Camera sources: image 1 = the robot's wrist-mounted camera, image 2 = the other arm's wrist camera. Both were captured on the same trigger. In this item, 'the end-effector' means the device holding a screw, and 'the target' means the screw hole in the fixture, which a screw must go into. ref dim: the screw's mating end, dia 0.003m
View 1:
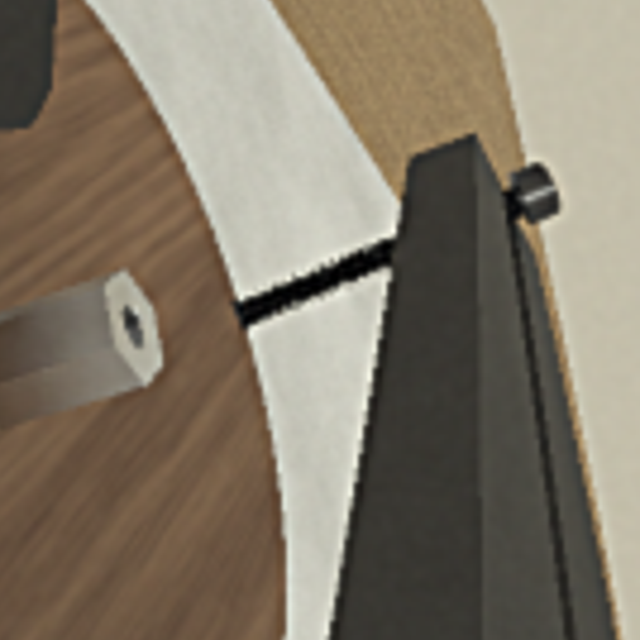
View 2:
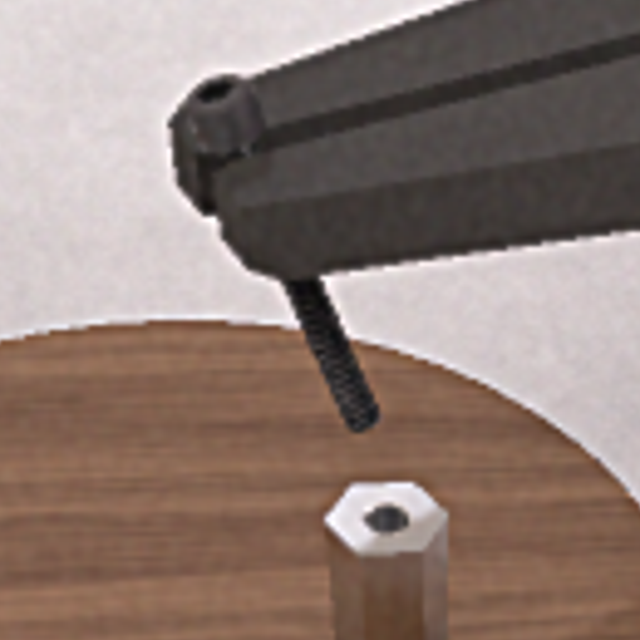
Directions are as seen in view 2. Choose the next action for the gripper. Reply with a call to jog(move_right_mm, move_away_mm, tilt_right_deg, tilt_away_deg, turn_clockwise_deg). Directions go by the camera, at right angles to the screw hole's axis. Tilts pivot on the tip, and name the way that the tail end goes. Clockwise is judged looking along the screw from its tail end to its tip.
jog(1.4, -2.0, 18, 2, 0)
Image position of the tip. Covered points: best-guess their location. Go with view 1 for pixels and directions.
[236, 316]
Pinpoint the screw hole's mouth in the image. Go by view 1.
[134, 326]
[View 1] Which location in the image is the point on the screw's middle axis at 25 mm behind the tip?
[524, 197]
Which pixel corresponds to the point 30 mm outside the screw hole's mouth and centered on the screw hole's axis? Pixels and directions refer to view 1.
[489, 211]
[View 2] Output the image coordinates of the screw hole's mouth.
[387, 517]
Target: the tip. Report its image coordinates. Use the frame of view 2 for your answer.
[364, 421]
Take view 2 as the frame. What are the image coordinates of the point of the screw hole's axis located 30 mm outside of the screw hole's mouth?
[372, 161]
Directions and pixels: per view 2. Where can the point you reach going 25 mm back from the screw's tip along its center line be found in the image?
[230, 125]
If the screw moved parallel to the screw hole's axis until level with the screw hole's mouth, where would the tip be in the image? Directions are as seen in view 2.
[368, 502]
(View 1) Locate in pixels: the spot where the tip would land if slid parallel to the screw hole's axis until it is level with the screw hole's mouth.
[149, 344]
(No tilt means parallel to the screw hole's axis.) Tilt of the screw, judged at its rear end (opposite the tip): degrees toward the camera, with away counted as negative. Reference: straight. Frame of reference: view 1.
-17°
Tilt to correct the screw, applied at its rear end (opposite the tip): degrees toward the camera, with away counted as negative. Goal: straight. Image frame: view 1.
17°
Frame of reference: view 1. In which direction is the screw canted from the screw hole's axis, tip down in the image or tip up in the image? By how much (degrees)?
Down, 5 degrees
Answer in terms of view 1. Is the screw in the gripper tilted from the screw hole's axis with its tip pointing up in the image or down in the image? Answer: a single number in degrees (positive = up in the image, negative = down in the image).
-5
